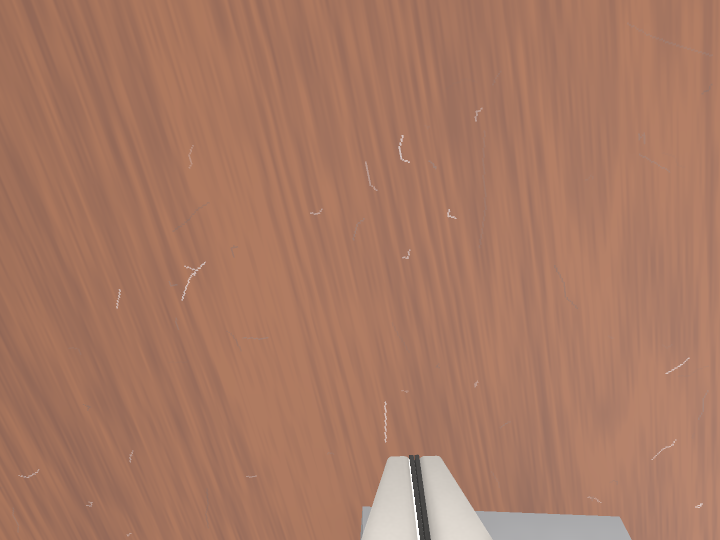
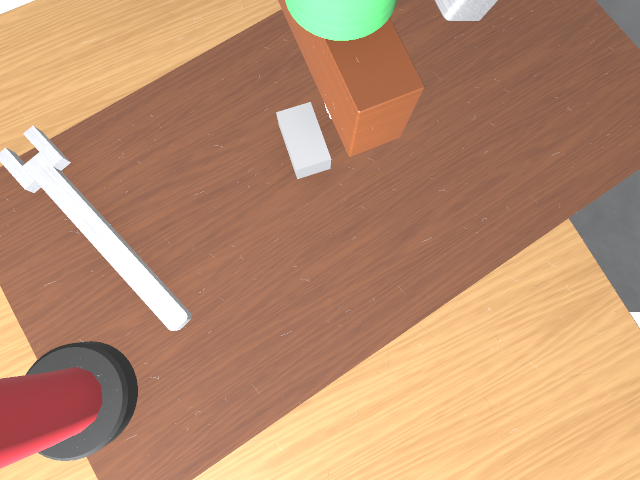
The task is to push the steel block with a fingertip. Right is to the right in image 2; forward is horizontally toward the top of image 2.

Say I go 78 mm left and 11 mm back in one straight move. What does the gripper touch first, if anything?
The steel block
